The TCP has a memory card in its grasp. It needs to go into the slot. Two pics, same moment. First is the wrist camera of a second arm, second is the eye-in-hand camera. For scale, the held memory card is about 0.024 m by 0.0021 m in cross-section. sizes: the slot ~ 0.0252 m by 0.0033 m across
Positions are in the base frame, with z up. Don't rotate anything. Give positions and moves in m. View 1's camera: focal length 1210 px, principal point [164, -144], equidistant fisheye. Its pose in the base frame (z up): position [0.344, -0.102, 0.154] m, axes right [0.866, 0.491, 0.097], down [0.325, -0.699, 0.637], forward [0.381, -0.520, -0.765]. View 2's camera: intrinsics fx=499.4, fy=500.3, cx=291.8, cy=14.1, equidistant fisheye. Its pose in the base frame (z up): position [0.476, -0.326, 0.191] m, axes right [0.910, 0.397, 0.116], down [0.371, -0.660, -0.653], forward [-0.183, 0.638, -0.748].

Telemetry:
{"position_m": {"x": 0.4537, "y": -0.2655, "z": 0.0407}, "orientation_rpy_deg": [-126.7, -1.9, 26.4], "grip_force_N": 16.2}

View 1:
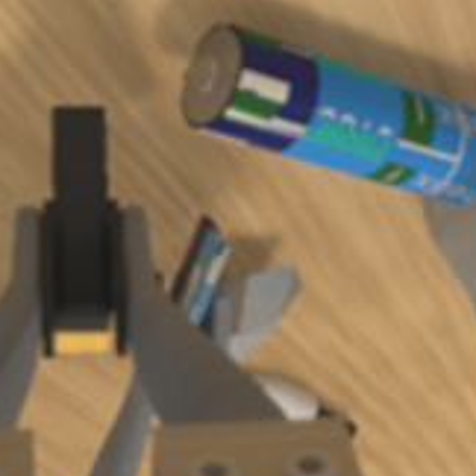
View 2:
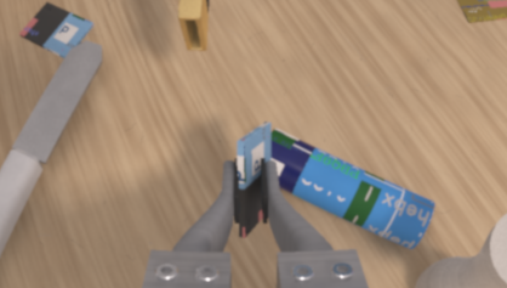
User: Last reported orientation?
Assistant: [-126.7, -1.9, 26.4]
